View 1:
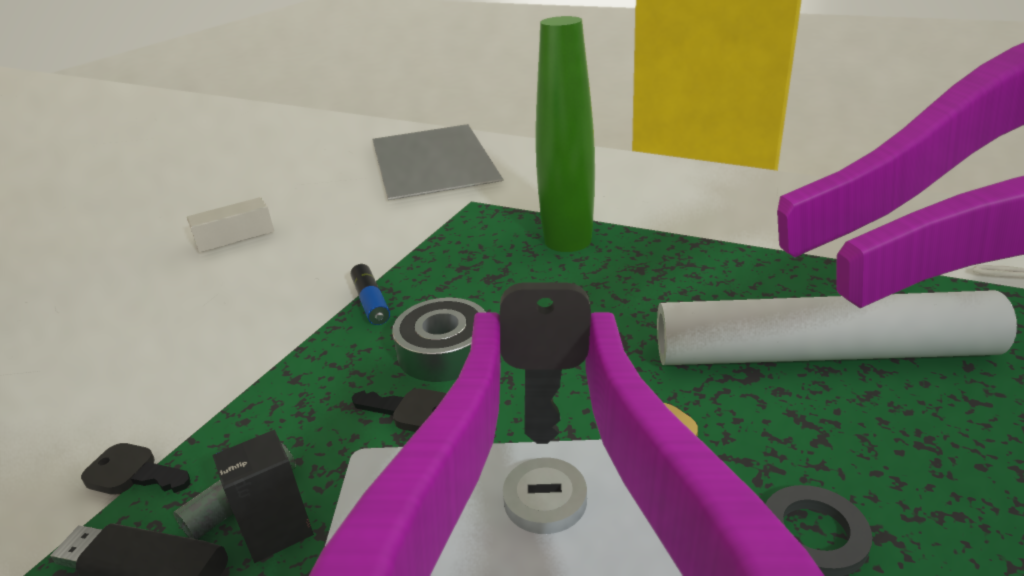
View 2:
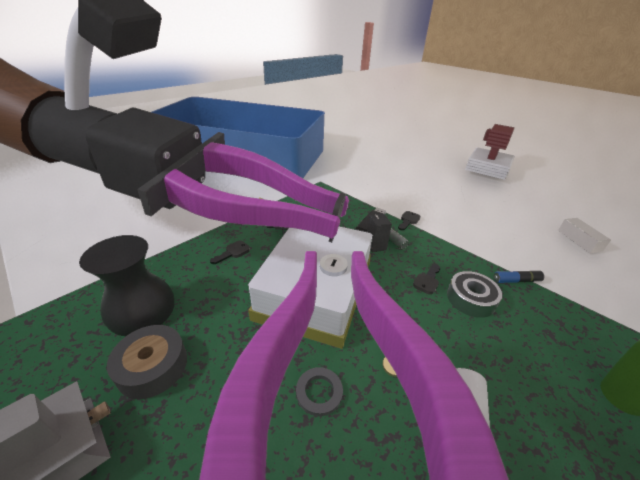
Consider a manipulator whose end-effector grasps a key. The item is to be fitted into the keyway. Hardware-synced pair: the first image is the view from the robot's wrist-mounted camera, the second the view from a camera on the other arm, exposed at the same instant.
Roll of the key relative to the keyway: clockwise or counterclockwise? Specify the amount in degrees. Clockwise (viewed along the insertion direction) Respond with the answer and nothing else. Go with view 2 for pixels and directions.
1 degree counterclockwise
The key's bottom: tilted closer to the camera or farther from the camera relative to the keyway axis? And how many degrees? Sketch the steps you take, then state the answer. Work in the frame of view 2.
Bottom at [330, 241]
30 mm back along its center line: [338, 210]
If it were straight, that would be at [333, 207]
The difference has a component of 2.2 px closer to the camera
At about 0.76 px/mm, that's 2.2 / 0.76 = 2.9 mm
Its rear end leans asin(2.9 / 30) = 6° that way, so its bottom points farther from the camera
=> 6 degrees farther
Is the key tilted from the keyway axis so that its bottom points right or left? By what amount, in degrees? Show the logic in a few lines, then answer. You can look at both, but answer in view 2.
Bottom at [330, 241]
30 mm back along its center line: [338, 210]
If it were straight, that would be at [333, 207]
The difference has a component of 5.1 px right
At about 1.44 px/mm, that's 5.1 / 1.44 = 3.5 mm
Its rear end leans asin(3.5 / 30) = 7° that way, so its bottom points left
=> 7 degrees left
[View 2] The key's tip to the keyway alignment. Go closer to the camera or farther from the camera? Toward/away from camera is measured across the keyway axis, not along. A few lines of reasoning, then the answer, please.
View 2: bottom at [330, 241], keyway at [333, 262]
View 1: bottom at [542, 440], keyway at [544, 488]
Let g be the gap along the axis, d the offset away from view 2's camera, and s the offset to the right in view 2
s ≈ -3.4 mm
In view 2 it looks 15.9 mm out along the axis: 0.75 g + 0.66 d + 0.01 s = 15.9
In view 1 it looks 0.1 mm across the axis (right is positive): -0.98 d - 0.21 s = 0.1
Solving: g = 20.7 mm, d = 0.6 mm
=> closer
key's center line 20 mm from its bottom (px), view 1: [543, 369]
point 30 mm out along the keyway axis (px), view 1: [538, 401]
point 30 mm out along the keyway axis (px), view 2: [336, 232]
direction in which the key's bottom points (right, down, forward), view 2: [-0.14, 0.72, 0.68]
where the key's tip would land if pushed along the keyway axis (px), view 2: [329, 262]
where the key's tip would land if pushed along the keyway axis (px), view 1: [545, 499]
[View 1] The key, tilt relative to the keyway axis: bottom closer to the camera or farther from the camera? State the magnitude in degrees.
8 degrees closer
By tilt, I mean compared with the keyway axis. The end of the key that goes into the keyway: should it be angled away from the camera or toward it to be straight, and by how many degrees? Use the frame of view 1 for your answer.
Away from the camera, 8°
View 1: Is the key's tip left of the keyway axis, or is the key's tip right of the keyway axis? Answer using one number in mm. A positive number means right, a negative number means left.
0.1
